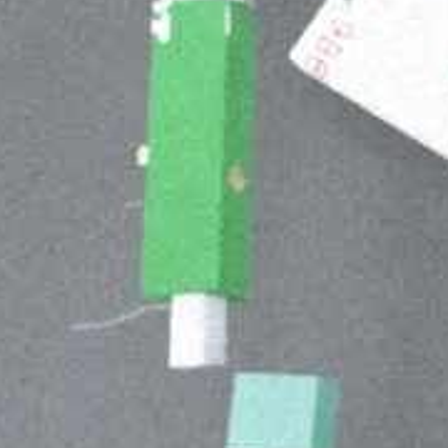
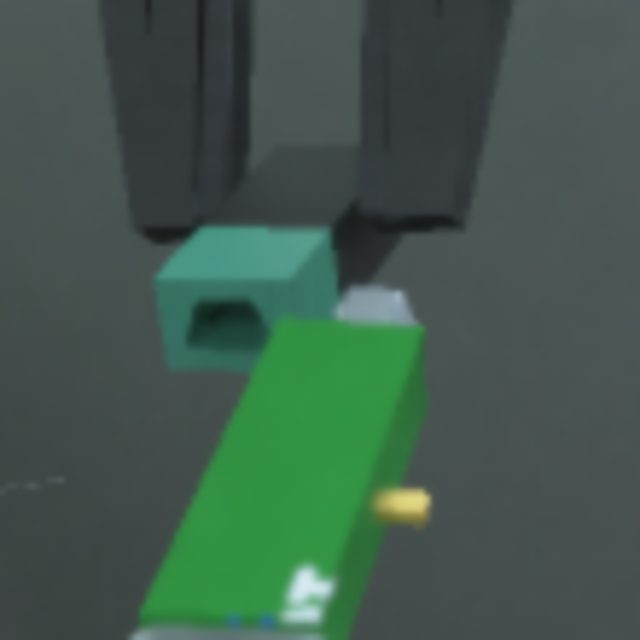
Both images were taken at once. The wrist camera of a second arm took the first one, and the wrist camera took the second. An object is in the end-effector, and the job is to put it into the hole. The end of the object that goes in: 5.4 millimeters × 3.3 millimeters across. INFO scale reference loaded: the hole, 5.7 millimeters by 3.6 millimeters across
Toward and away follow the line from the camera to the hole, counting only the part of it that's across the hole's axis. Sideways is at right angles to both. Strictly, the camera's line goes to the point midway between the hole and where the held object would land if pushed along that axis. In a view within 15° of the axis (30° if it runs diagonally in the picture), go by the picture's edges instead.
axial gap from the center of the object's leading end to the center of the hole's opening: 0.0005 m
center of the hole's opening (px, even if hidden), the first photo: [289, 377]
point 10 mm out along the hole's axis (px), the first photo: [299, 283]
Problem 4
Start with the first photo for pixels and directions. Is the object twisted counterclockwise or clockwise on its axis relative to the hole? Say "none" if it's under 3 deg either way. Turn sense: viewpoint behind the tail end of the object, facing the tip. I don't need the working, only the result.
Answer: clockwise
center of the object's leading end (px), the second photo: [375, 311]
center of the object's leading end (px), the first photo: [193, 367]
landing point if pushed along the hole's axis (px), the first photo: [192, 372]
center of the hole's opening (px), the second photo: [228, 325]
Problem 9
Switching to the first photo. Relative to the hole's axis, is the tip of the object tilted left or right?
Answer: right
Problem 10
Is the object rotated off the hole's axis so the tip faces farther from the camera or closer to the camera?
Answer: closer
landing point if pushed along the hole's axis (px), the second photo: [378, 307]
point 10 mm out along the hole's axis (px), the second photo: [171, 393]
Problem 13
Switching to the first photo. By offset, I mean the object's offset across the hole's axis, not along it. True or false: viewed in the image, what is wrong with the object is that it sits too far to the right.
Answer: False
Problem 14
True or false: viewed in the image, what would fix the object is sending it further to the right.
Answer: True
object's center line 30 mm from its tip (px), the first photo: [203, 95]
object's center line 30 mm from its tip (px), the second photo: [274, 560]
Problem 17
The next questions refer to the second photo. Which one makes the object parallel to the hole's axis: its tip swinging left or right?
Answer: right
